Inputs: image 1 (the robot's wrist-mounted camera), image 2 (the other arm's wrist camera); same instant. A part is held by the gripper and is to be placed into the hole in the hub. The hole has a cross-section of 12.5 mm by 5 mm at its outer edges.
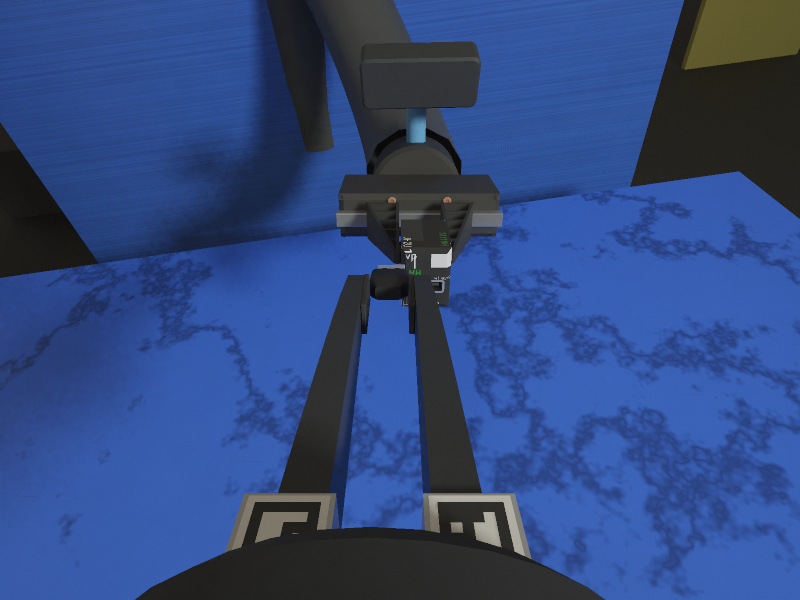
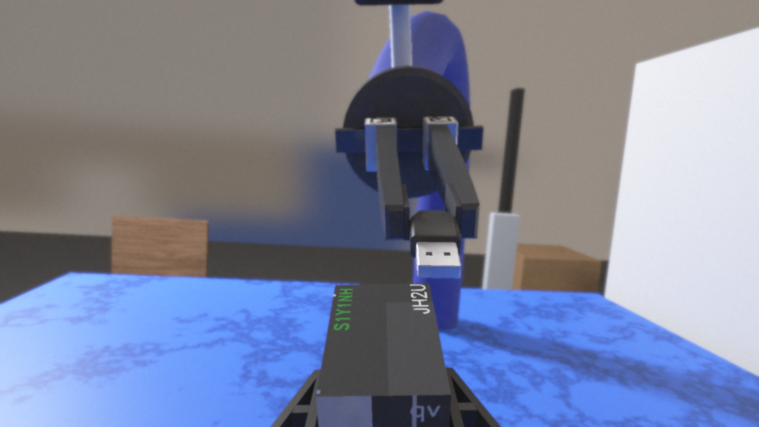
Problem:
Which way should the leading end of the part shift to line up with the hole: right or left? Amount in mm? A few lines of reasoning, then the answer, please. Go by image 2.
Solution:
Leading end at (439, 272), hole at (377, 341)
Gap along the axis ≈ 11.5 mm
Pushed straight in, it lands at (444, 294)
Its miss has a component of 72.2 px right
Scale that way ≈ 3.76 px/mm
Offset = 72.2 / 3.76 = 19.2 mm
So: 19.2 mm left

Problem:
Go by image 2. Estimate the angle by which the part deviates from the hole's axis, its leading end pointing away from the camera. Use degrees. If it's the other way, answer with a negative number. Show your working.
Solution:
Leading end at (439, 272)
30 mm back along its center line: (431, 217)
If it were straight, that would be at (428, 228)
The difference has a component of 11.1 px towards the camera
At about 2.66 px/mm, that's 11.1 / 2.66 = 4.2 mm
Its back end leans asin(4.2 / 30) = 8° that way, so its leading end points away from the camera
So: 8

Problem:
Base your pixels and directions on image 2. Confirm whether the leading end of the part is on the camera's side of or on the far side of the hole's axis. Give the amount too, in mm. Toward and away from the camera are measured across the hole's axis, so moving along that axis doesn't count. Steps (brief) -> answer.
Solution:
Image 2: leading end at (439, 272), hole at (377, 341)
Image 1: leading end at (391, 269), hole at (429, 286)
Let g be the gap along the axis, d the offset away from image 2's camera, and s the offset to the right in image 2
s ≈ 19.2 mm
In image 2 it looks 19.0 mm out along the axis: 0.62 g - 0.78 d + 0.1 s = 19.0
In image 1 it looks -9.6 mm out along the axis: 0.47 g + 0.86 d - 0.21 s = -9.6
Solving: g = 11.5 mm, d = -12.8 mm
So: 12.8 mm to the camera's side

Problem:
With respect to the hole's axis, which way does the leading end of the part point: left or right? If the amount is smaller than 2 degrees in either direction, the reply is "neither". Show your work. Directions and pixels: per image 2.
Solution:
Leading end at (439, 272)
30 mm back along its center line: (431, 217)
If it were straight, that would be at (428, 228)
The difference has a component of 4.2 px right
At about 2.92 px/mm, that's 4.2 / 2.92 = 1.4 mm
Its back end leans asin(1.4 / 30) = 3° that way, so its leading end points left
So: Left

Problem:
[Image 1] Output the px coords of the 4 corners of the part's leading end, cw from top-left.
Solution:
(377, 264), (405, 264), (405, 274), (378, 274)

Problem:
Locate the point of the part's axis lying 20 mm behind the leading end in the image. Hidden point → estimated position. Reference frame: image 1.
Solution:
(389, 284)

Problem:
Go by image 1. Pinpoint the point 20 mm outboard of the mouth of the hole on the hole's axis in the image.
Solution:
(431, 307)

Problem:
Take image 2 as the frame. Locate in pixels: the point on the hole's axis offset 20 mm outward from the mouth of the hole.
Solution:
(377, 300)

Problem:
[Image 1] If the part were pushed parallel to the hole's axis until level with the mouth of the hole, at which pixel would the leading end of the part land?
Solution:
(391, 258)

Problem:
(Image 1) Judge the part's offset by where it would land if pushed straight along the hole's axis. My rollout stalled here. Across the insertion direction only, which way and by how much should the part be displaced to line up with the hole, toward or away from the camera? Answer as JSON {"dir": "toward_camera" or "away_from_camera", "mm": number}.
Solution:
{"dir": "away_from_camera", "mm": 15.8}

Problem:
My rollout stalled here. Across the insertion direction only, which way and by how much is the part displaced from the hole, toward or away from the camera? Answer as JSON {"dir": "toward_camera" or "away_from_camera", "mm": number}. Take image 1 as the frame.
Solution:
{"dir": "toward_camera", "mm": 15.8}
